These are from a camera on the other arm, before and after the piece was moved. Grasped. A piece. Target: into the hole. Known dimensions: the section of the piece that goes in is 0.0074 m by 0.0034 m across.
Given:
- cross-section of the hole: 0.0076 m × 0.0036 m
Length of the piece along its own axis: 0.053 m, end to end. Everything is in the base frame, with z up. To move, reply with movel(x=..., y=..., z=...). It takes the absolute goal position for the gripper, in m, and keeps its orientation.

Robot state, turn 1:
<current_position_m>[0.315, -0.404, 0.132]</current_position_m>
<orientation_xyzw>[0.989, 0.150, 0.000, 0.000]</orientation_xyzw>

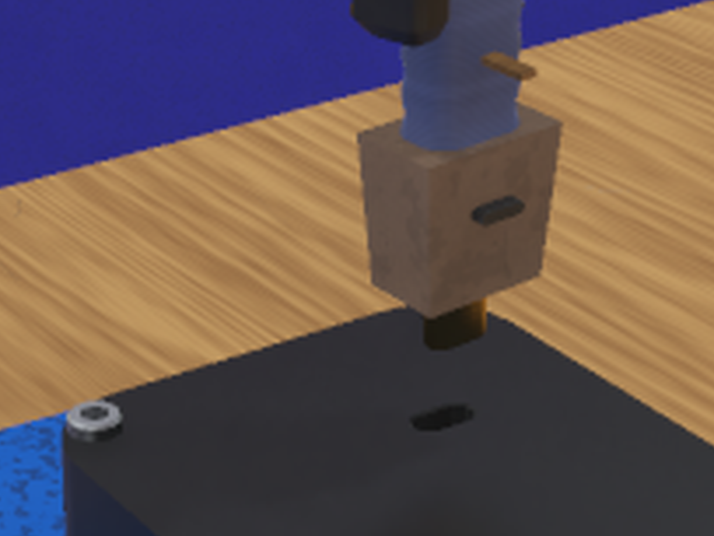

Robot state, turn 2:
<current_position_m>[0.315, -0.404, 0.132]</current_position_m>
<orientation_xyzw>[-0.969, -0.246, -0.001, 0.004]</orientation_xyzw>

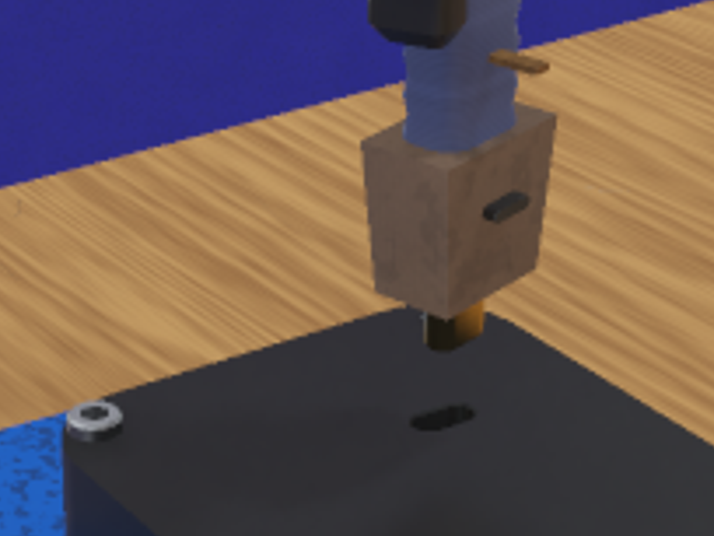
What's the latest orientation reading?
[-0.969, -0.246, -0.001, 0.004]
